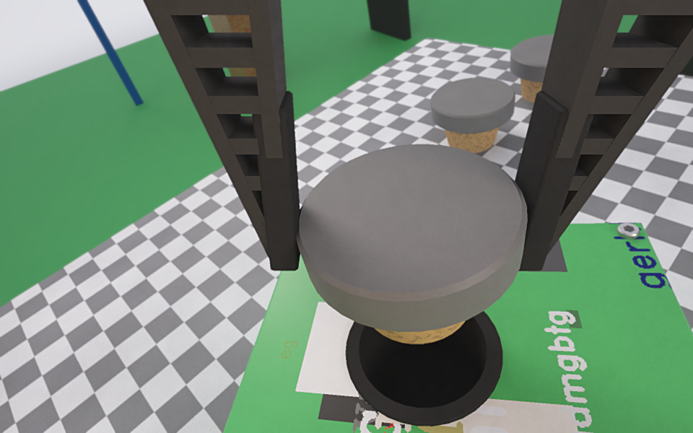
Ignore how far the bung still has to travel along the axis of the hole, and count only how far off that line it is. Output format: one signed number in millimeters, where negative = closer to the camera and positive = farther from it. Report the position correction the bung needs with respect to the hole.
-5.1
